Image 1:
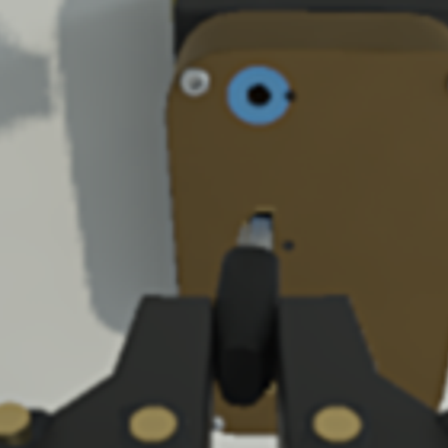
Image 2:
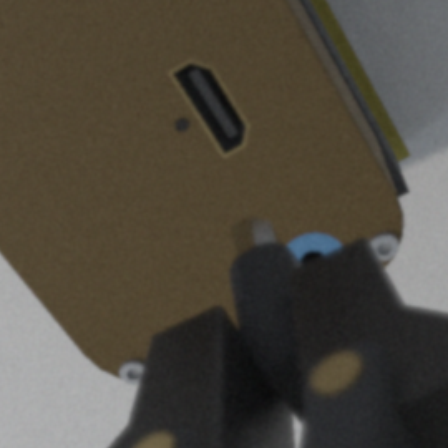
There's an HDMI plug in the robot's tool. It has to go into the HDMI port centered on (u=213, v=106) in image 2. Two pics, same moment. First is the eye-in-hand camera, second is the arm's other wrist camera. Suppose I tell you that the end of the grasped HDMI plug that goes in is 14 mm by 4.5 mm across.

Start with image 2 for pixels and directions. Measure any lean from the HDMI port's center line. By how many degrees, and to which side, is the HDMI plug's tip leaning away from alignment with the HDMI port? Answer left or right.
2.8 degrees, left
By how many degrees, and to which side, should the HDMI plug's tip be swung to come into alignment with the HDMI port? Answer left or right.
2.8 degrees, right
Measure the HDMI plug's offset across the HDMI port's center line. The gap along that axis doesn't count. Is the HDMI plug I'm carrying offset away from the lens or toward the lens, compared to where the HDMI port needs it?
It's offset away from the lens.
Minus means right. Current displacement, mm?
-5.4 mm
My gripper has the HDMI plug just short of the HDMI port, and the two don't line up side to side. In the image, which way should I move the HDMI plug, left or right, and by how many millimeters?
Left, 5.4 mm
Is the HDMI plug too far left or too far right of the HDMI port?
right
